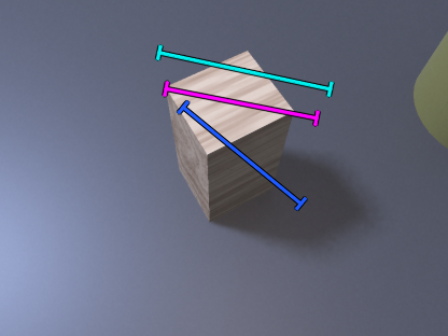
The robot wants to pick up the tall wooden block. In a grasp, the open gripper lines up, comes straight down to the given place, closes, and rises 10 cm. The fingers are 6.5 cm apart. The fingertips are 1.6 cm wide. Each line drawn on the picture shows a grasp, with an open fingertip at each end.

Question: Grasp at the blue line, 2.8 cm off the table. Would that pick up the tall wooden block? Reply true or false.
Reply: true
